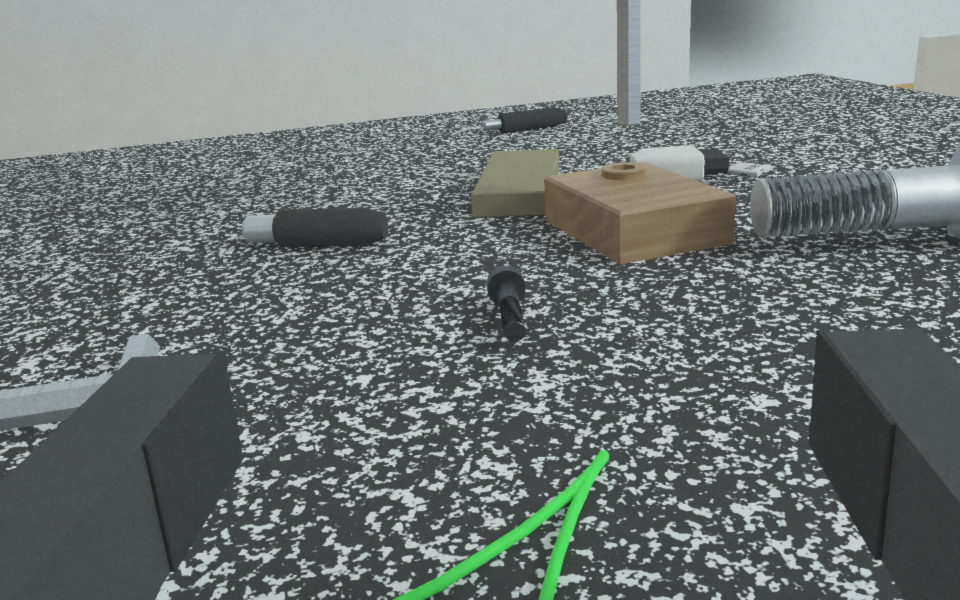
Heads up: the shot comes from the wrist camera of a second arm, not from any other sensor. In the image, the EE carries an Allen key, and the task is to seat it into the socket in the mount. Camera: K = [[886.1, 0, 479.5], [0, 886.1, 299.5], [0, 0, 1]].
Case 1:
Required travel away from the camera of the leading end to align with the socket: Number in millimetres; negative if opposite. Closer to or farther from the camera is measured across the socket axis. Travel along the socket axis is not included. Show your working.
Leading end at (628, 123), socket at (623, 167)
Gap along the axis ≈ 16.5 mm
Pushed straight in, it lands at (628, 168)
Its miss has a component of 1.4 px toward the camera
Scale that way ≈ 0.62 px/mm
Offset = 1.4 / 0.62 = 2.3 mm
Answer: 2.3
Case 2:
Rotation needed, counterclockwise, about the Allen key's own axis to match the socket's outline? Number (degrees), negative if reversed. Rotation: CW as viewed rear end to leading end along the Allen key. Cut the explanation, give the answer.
0
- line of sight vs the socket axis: 77°
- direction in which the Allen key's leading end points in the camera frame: [0.06, 0.93, 0.36]
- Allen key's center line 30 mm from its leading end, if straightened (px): (628, 38)
